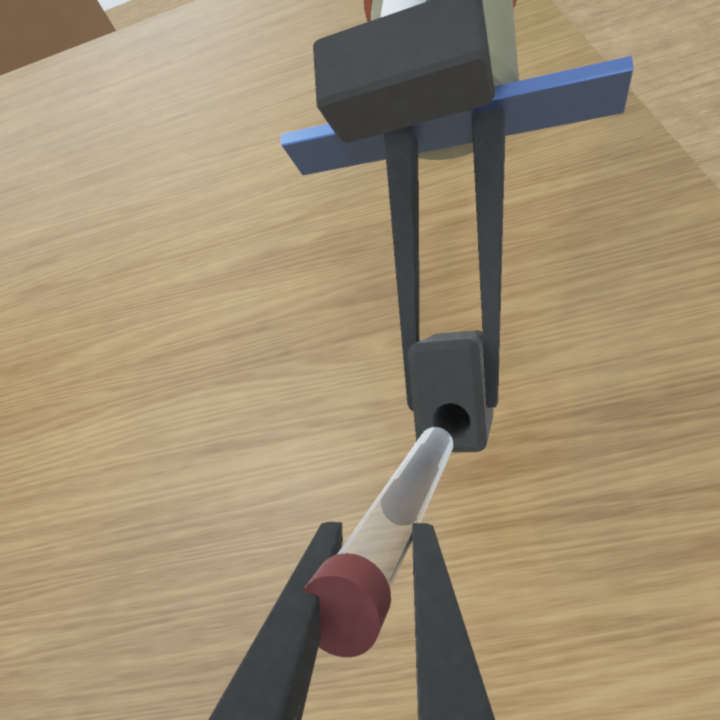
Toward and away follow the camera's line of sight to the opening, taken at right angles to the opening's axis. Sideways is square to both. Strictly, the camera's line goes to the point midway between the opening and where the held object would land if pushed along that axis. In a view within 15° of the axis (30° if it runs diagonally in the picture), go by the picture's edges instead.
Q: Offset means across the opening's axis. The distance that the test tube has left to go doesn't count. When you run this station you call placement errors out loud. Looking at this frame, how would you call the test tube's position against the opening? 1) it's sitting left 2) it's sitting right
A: 1
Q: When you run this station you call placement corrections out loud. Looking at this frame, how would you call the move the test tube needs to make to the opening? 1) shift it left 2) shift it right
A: 2
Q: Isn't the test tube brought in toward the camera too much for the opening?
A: No
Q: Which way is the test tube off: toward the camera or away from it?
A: Away from the camera, 1.3 mm.
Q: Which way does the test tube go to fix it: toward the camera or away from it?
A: Toward the camera, 1.3 mm.
